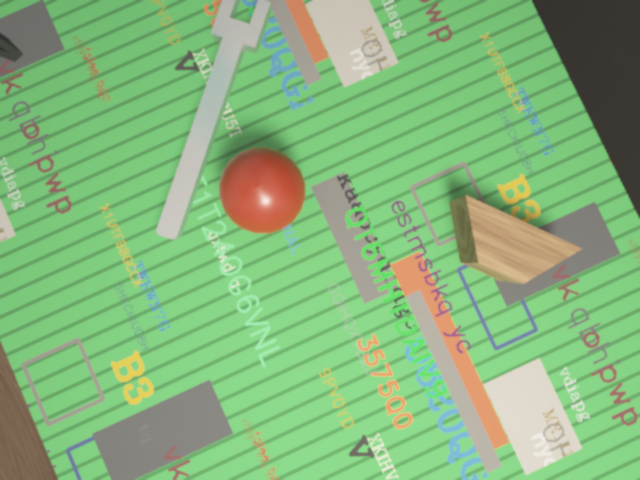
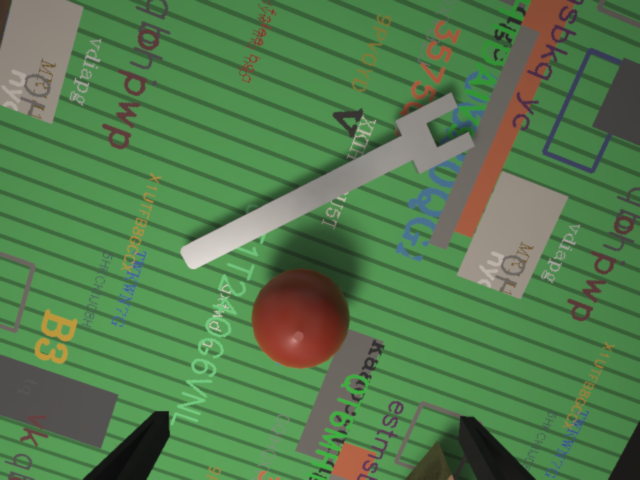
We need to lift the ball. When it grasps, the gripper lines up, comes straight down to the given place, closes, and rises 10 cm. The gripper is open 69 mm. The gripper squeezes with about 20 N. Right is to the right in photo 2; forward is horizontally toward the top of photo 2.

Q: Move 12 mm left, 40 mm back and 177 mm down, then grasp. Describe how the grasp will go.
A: It's held firmly, and lifts cleanly.

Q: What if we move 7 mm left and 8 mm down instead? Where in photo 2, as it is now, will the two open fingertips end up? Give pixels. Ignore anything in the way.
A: (152, 405) and (421, 410)

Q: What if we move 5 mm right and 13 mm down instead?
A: (204, 396) and (464, 401)
